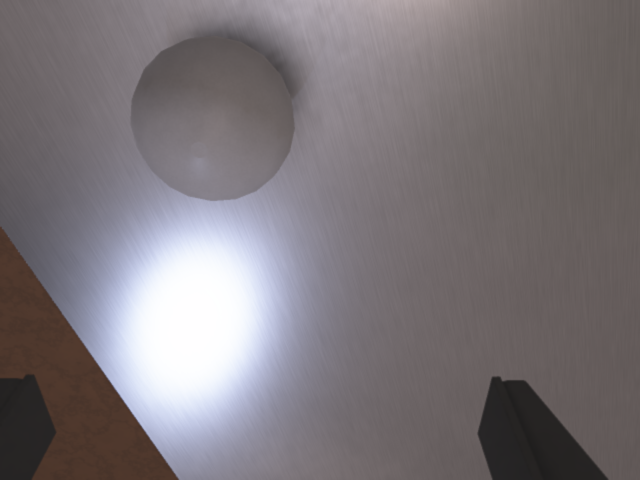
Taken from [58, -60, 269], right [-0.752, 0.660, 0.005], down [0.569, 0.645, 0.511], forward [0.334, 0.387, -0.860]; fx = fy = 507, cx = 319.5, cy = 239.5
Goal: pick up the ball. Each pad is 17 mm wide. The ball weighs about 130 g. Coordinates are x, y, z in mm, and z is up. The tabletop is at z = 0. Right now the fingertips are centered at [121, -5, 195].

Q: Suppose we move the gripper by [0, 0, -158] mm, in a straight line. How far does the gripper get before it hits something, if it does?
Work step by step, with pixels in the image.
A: Path of the gripper's tip: [266, 404] to [294, 142]
Height above the table: 195 mm to 37 mm
After 124 mm, a finger hits the ball at [178, 151].
Answer: About 124 mm
